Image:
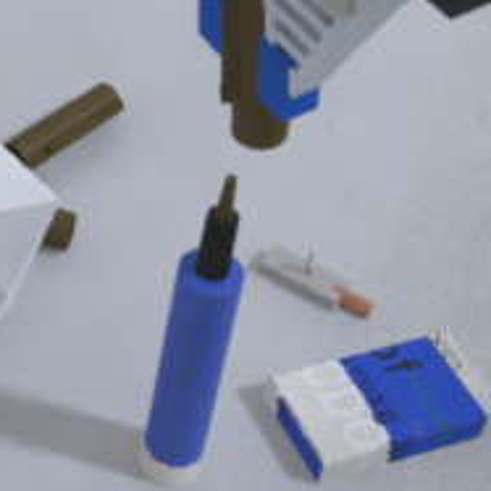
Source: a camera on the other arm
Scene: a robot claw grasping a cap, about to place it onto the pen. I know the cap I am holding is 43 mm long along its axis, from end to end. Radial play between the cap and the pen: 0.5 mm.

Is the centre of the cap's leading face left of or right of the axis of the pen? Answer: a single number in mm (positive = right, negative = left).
3.4

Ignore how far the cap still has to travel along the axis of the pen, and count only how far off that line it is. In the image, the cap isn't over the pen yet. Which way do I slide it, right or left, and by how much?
Left, 3.4 mm

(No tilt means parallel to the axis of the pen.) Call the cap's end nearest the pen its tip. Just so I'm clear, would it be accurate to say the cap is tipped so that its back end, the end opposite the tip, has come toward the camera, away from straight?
Yes

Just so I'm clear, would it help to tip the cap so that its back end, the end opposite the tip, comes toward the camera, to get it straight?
No

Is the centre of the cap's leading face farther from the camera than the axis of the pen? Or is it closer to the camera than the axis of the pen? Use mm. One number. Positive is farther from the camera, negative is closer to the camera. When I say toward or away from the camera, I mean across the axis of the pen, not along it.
-0.6

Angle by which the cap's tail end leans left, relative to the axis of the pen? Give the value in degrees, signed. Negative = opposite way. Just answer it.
6

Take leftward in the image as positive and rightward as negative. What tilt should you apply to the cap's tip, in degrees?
6°

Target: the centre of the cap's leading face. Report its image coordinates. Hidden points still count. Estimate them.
(259,130)

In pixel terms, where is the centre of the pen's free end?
(231,177)

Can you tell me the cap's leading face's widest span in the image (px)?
58 px

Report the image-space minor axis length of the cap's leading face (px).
41 px

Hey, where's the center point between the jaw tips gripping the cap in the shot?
(256,69)

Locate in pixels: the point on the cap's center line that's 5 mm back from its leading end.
(260,112)

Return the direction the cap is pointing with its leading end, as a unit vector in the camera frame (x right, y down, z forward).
[0.08, 0.74, 0.67]

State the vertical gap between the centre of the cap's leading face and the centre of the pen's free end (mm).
14.3 mm

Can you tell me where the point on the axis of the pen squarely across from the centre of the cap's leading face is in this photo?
(243,124)

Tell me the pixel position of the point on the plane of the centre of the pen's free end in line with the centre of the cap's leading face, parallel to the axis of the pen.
(247,183)

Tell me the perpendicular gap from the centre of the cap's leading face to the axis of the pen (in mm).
3.4 mm
